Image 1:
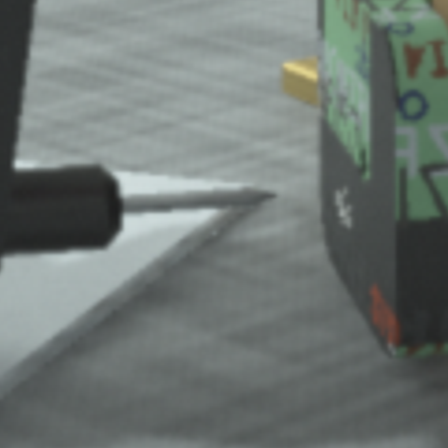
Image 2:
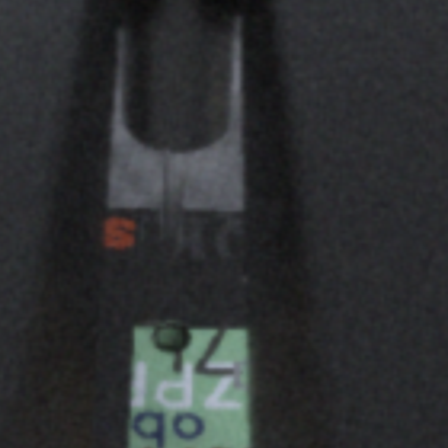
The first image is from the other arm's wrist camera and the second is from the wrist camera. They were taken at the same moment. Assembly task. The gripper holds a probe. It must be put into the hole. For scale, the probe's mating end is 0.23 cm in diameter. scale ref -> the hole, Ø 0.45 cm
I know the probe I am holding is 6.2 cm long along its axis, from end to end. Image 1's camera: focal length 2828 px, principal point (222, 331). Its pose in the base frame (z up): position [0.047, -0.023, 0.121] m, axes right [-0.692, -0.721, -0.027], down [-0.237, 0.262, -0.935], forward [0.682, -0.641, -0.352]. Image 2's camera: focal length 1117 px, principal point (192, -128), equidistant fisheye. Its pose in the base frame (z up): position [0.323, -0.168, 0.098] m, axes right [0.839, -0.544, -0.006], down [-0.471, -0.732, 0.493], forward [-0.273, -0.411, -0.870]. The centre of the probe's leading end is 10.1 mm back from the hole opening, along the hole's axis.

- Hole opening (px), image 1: (363, 161)
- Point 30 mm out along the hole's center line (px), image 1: (107, 180)
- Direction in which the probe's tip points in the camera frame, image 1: [0.99, -0.07, 0.14]
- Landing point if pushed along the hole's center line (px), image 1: (363, 188)
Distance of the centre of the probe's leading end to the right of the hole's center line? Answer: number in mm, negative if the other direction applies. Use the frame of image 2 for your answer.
0
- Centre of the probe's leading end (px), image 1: (278, 194)
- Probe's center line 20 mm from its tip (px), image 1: (107, 206)
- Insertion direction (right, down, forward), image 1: [0.99, -0.08, 0.14]
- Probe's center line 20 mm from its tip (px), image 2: (176, 120)
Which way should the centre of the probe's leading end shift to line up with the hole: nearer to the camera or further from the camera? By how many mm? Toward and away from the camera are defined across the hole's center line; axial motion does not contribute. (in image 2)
3 mm nearer
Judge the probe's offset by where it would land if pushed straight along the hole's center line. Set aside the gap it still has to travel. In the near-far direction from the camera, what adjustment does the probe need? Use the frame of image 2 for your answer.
Move it nearer the camera.
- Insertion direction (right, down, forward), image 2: [-0.03, 0.87, 0.49]
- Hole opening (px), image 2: (171, 337)
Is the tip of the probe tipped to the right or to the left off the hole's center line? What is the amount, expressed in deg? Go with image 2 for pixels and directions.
0 deg
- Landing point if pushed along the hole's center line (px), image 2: (170, 314)
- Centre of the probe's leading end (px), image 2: (171, 257)
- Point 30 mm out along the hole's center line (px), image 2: (177, 143)
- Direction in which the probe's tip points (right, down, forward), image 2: [-0.03, 0.87, 0.50]
